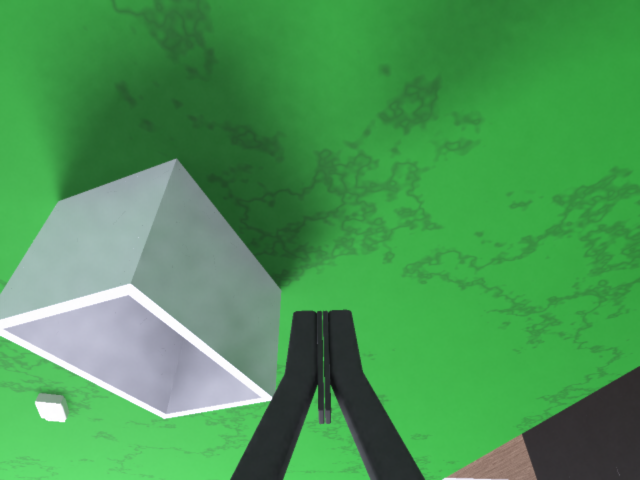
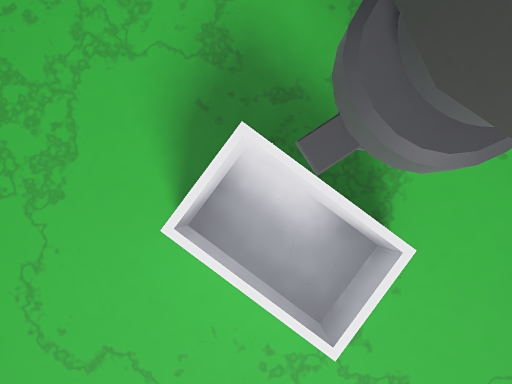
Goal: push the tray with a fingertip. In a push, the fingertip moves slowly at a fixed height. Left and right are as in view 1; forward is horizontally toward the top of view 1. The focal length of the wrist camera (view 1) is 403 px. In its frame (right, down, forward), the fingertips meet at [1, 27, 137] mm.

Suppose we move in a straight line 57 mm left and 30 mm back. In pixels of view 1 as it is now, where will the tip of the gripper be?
[176, 362]

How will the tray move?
It slides, and turns clockwise by about 20° (seen from above).
